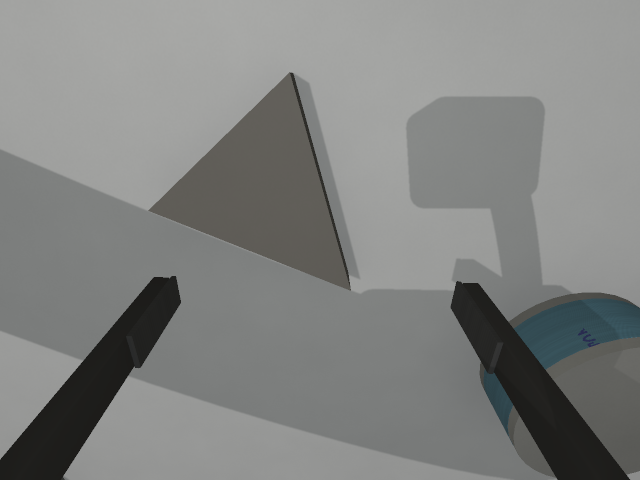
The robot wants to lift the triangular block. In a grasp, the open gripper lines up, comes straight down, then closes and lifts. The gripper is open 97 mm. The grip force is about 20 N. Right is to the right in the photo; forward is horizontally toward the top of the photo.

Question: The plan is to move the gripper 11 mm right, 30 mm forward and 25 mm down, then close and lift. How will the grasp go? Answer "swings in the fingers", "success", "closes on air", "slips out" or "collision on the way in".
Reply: collision on the way in
